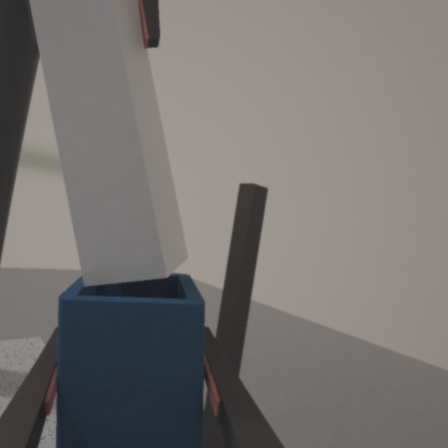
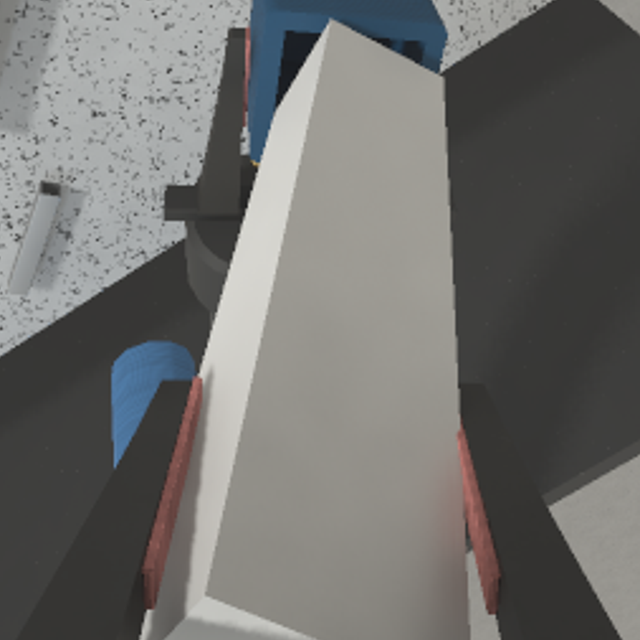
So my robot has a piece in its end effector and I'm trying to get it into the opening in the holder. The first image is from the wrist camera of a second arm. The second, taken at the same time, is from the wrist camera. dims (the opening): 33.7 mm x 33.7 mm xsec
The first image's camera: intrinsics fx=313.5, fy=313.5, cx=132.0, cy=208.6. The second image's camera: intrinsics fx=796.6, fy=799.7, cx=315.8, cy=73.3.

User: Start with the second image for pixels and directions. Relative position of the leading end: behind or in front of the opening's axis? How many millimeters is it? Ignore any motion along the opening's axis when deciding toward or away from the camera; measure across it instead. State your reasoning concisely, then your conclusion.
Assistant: The second image: leading end at x=356, y=95, opening at x=345, y=96
The first image: leading end at x=140, y=271, opening at x=134, y=284
Let g be the gap along the axis, d the offset away from the second image's camera, and s the offset to the right in the second image
s ≈ 2.8 mm
In the second image it looks 0.4 mm out along the axis: 0.56 g + 0.83 d - 0.01 s = 0.4
In the first image it looks 4.6 mm out along the axis: 0.97 g - 0.22 d + 0.07 s = 4.6
Solving: g = 4.0 mm, d = -2.2 mm
Final answer: in front, 2.2 mm
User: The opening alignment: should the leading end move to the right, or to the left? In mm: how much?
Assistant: left, 2.8 mm
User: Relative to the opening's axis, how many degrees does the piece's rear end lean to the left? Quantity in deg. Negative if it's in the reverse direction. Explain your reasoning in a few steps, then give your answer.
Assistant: Leading end at x=356, y=95
50 mm back along its center line: x=338, y=238
If it were straight, that would be at x=394, y=244
The difference has a component of 52.9 px to the left
At about 5.42 px/mm, that's 52.9 / 5.42 = 9.8 mm
Its rear end leans asin(9.8 / 50) = 11° that way, so its leading end points to the right
Final answer: 11
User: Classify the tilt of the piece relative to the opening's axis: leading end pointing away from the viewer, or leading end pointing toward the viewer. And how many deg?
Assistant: away, 4 degrees
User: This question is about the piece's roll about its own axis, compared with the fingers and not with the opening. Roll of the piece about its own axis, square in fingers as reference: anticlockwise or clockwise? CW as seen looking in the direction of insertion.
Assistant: clockwise
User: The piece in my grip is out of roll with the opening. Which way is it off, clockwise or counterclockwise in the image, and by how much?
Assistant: Clockwise, by 19°.
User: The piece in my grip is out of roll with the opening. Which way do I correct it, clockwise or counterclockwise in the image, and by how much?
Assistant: Counterclockwise, by 19°.
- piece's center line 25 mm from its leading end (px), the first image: x=126, y=203
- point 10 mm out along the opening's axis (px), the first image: x=134, y=255
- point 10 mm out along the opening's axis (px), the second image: x=350, y=120
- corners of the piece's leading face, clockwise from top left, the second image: x=331, y=18, x=443, y=77, x=380, y=165, x=274, y=113
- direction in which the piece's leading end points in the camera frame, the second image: [0.11, -0.50, 0.86]
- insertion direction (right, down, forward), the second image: [-0.09, -0.53, 0.85]
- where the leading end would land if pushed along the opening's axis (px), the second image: x=354, y=86
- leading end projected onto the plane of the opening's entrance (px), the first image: x=139, y=282
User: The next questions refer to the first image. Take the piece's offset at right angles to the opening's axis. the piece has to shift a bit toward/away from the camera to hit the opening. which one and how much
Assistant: toward, 3.0 mm
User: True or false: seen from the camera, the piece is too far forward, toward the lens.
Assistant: False
